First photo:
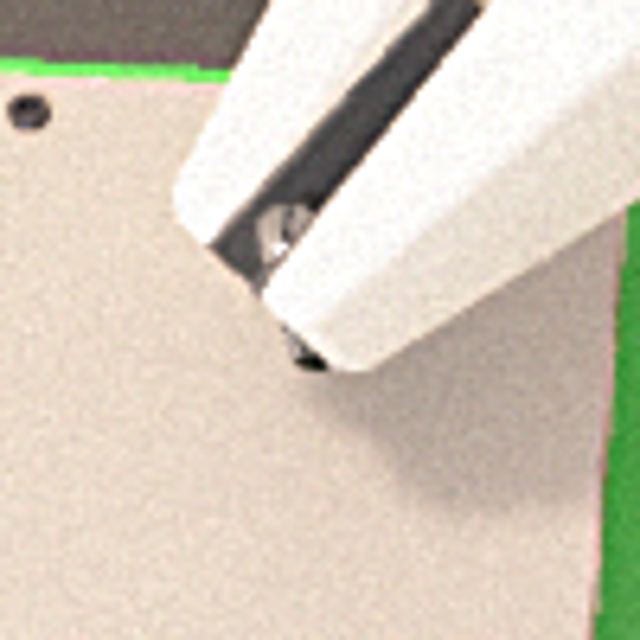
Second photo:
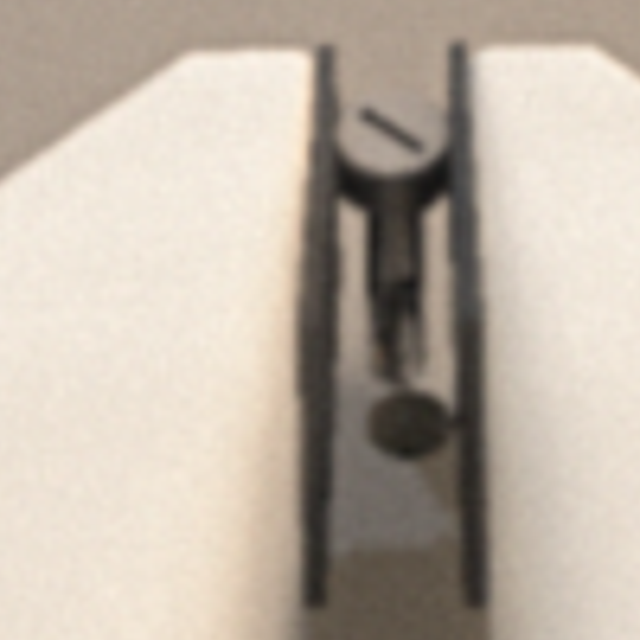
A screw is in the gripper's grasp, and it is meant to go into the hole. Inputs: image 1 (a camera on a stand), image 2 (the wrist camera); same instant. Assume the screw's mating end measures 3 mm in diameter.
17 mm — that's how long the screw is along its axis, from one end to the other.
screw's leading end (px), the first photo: (301, 347)
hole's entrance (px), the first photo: (314, 352)
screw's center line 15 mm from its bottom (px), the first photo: (289, 238)
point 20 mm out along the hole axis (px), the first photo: (295, 208)
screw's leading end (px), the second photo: (397, 364)
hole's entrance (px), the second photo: (408, 423)
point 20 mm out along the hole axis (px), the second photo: (403, 140)
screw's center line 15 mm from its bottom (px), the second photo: (392, 156)
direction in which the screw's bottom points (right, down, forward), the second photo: [0.02, 0.77, 0.63]
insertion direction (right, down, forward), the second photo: [0.02, 0.78, 0.62]
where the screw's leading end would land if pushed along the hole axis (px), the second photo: (398, 397)
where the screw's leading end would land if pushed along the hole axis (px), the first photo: (303, 365)

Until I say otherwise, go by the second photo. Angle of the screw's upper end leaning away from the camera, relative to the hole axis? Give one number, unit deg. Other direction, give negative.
-1.0

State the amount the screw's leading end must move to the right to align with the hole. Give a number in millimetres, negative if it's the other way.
0.5

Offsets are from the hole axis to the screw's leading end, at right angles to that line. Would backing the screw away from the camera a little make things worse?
Yes

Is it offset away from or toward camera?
Away
